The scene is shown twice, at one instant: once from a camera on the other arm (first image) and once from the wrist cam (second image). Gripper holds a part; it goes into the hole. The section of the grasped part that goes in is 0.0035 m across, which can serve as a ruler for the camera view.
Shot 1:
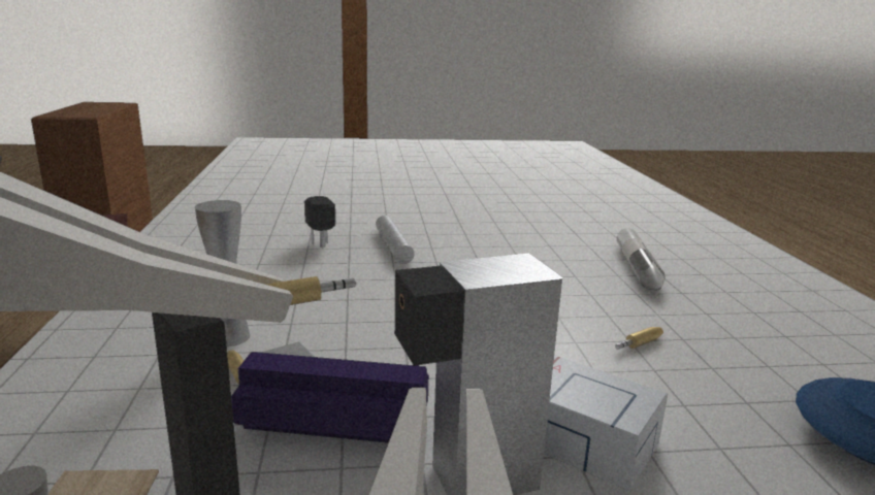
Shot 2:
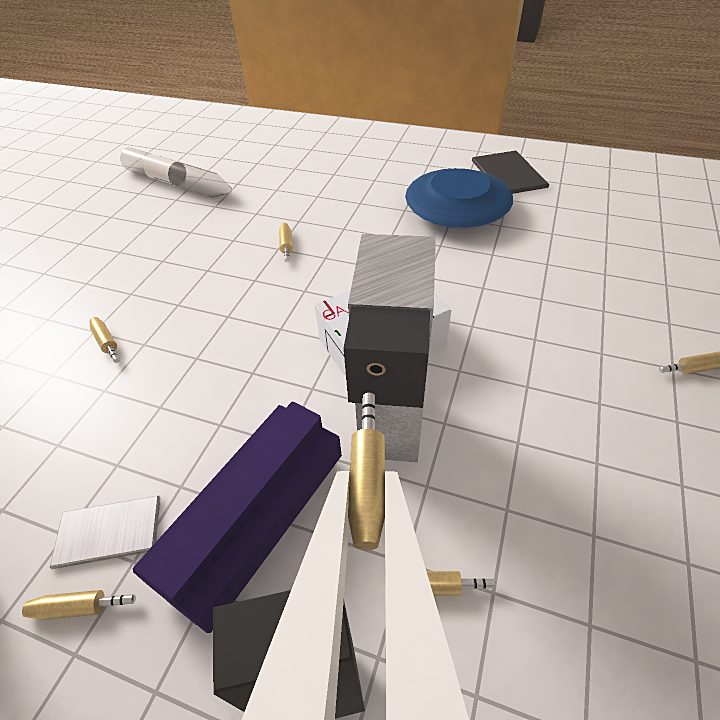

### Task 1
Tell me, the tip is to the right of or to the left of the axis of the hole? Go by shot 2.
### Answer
Left
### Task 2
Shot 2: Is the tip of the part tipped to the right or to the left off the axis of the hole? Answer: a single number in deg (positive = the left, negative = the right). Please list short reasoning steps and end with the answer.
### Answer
Tip at [368, 395]
30 mm back along its center line: [366, 494]
If it were straight, that would be at [356, 492]
The difference has a component of 11.0 px to the right
At about 4.09 px/mm, that's 11.0 / 4.09 = 2.7 mm
Its back end leans asin(2.7 / 30) = 5° that way, so its tip points to the left
So: 5
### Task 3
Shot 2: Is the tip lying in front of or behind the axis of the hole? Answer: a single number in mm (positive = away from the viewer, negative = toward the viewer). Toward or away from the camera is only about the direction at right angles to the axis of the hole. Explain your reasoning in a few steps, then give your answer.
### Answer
Shot 2: tip at [368, 395], hole at [376, 369]
Shot 1: tip at [355, 282], hole at [401, 301]
Let g be the gap along the axis, d the offset away from shot 2's camera, and s the offset to the right in shot 2
s ≈ -1.2 mm
In shot 2 it looks 7.5 mm out along the axis: 0.77 g + 0.64 d = 7.5
In shot 1 it looks -9.0 mm across the axis (down is positive): 0.86 d + 0.52 s = -9.0
Solving: g = 17.8 mm, d = -9.7 mm
So: -9.7
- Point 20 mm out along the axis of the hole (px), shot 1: [350, 307]
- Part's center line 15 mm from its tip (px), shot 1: [315, 288]
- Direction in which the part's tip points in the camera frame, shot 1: [0.91, -0.13, 0.39]
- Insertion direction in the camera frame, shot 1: [0.94, -0.08, 0.32]
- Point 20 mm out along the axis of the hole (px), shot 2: [369, 420]
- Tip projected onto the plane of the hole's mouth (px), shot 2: [375, 348]
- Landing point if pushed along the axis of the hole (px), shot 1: [402, 277]
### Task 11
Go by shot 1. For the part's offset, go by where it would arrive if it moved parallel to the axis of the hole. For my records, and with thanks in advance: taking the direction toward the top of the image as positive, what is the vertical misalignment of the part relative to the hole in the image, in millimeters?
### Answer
+9.1 mm
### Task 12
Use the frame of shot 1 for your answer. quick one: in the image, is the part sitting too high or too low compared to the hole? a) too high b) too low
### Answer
a
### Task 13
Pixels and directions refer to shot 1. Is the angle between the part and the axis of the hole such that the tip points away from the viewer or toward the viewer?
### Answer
Away
